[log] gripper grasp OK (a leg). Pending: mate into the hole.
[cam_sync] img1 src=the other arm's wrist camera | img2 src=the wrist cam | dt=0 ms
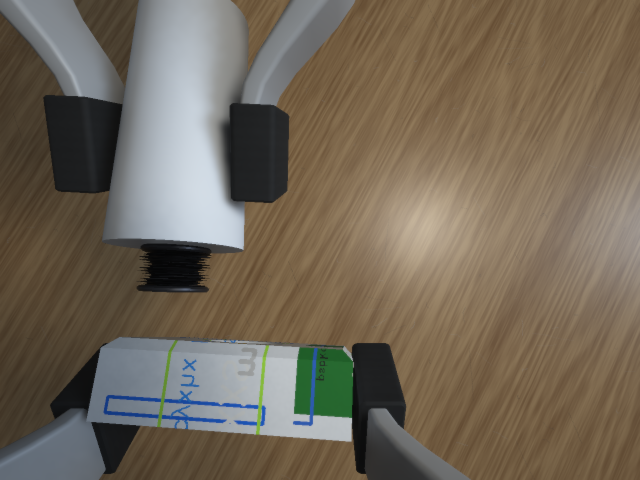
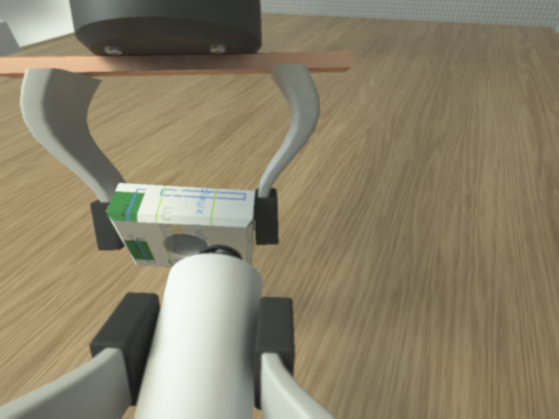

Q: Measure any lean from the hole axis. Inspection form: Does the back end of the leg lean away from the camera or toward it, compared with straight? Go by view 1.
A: The back end leans 7° toward the camera.
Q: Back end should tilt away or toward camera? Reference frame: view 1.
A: away
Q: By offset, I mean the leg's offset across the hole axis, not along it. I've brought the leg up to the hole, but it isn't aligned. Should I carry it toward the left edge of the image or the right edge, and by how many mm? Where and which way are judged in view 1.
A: The right edge, 18.2 mm
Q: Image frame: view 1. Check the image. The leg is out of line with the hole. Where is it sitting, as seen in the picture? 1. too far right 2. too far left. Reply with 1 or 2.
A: 2
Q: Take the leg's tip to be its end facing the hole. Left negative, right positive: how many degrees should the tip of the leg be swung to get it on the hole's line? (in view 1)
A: -3°
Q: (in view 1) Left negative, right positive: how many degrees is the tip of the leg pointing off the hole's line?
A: 3°
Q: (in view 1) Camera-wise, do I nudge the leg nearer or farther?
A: farther
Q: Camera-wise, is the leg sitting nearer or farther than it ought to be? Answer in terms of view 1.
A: nearer
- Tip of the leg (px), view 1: (173, 291)
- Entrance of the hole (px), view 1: (247, 342)
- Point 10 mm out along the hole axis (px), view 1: (251, 301)
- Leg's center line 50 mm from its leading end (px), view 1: (190, 86)
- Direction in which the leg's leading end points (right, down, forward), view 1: [-0.03, 0.99, -0.13]
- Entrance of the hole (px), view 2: (186, 246)
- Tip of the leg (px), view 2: (220, 257)
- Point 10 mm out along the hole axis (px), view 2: (181, 269)
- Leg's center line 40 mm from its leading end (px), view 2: (201, 381)
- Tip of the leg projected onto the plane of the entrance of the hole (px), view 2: (224, 233)
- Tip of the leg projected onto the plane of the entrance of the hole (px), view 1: (166, 339)
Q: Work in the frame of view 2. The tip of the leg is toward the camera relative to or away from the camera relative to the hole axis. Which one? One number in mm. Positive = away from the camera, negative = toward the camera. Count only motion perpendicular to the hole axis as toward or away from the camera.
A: -13.8
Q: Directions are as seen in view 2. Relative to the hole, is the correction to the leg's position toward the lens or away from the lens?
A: Away from the lens
